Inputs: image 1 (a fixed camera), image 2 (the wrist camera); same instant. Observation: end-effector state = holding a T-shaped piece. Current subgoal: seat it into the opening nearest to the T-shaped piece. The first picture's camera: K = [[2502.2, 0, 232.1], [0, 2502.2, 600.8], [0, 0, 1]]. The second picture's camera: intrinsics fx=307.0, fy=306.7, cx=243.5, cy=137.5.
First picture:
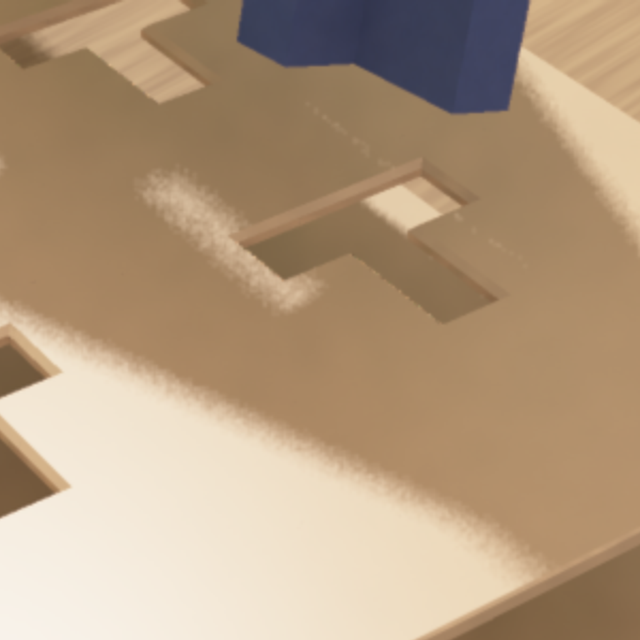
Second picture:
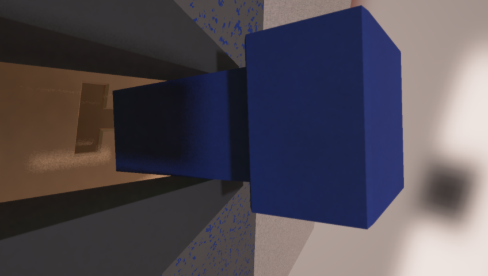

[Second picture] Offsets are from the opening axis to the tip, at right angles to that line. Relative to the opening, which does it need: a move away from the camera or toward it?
away

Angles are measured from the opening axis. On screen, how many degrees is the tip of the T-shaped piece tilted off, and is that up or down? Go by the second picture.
14°, down

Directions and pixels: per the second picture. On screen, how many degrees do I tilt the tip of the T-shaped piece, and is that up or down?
14°, up

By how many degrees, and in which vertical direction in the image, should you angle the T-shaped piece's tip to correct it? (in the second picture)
14° up

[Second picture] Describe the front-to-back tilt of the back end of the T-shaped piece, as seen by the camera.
Leaning toward the camera

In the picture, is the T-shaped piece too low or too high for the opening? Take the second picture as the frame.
It's too high in the picture.
